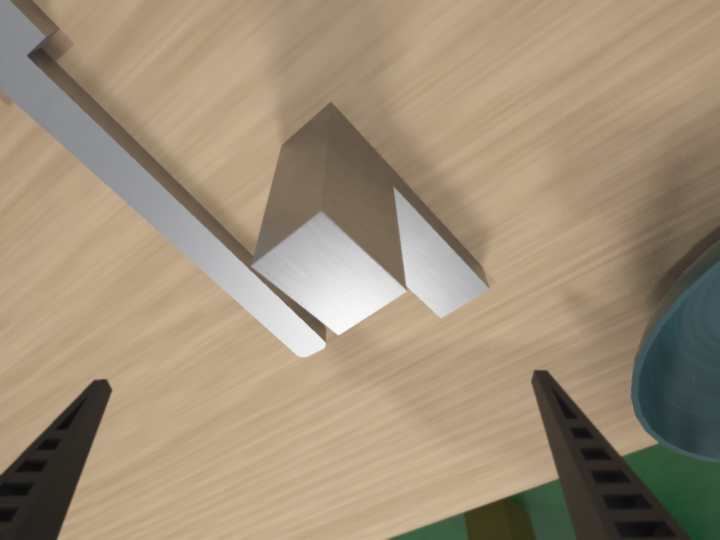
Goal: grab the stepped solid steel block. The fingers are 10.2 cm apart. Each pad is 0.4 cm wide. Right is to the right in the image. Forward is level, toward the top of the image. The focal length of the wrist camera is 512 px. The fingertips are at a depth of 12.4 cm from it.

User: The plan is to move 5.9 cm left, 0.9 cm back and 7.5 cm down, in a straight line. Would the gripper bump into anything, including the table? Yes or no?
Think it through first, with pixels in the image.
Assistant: Path of the gripper's tip: [321, 380] to [171, 236]
Height above the table: 10.2 cm to 2.6 cm
After 5.7 cm, a finger hits the stepped solid steel block at [382, 306].
Answer: Yes

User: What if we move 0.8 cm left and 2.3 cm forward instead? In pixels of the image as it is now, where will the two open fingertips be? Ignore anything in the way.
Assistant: [40, 315] and [518, 305]

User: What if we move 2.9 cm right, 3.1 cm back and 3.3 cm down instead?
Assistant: [262, 365] and [571, 358]

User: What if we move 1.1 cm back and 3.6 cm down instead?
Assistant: [164, 316] and [492, 309]

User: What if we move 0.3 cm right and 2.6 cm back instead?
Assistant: [149, 447] and [522, 439]
